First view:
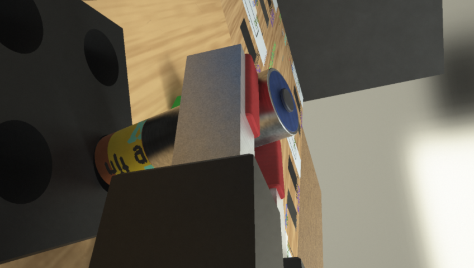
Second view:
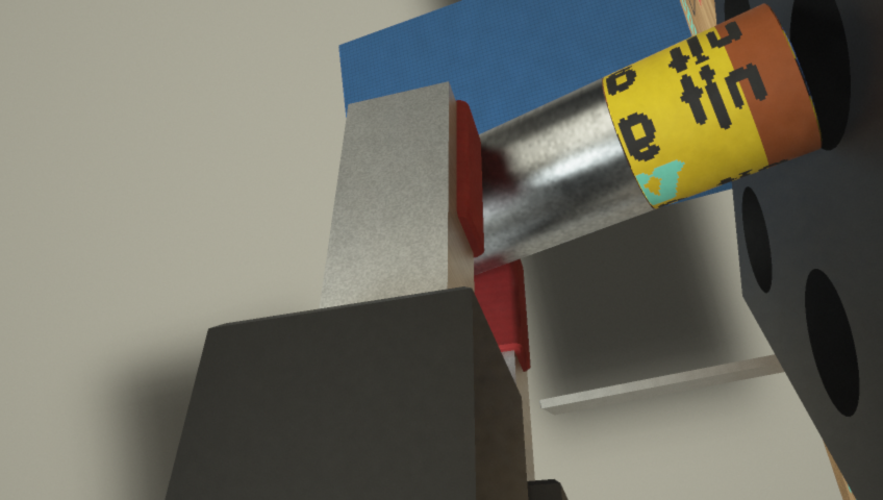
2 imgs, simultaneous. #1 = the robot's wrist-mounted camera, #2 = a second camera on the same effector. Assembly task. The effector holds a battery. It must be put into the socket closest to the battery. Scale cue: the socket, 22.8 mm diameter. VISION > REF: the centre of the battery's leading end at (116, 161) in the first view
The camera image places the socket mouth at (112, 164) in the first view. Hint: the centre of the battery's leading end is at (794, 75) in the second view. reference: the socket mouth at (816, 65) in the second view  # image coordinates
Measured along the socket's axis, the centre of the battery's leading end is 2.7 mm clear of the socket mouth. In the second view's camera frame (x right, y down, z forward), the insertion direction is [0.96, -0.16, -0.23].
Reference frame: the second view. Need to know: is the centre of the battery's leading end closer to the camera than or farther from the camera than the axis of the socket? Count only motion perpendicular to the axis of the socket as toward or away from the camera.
farther
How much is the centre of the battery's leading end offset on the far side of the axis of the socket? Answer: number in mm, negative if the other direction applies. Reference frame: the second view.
0.7
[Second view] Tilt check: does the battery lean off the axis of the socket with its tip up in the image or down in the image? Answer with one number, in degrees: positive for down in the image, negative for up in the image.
-12
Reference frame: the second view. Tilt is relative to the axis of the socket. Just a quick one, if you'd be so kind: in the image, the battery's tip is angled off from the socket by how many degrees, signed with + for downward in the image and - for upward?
-12°
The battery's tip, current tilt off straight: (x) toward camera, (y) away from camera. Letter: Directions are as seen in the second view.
x
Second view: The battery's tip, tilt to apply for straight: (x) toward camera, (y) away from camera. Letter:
y
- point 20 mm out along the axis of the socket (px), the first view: (159, 156)
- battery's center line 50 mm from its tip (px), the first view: (227, 121)
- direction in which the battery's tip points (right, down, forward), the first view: [-0.85, 0.29, 0.44]
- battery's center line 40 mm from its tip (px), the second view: (527, 185)
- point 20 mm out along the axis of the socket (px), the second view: (661, 97)
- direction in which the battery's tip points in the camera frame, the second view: [0.85, -0.33, -0.41]
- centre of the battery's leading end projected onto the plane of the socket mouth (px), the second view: (815, 71)
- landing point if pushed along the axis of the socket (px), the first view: (110, 162)
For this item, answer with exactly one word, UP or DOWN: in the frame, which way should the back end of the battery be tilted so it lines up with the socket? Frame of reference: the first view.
DOWN
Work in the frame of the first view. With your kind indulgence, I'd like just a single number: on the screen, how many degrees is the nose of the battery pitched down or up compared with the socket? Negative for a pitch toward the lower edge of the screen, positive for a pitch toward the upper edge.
-8°
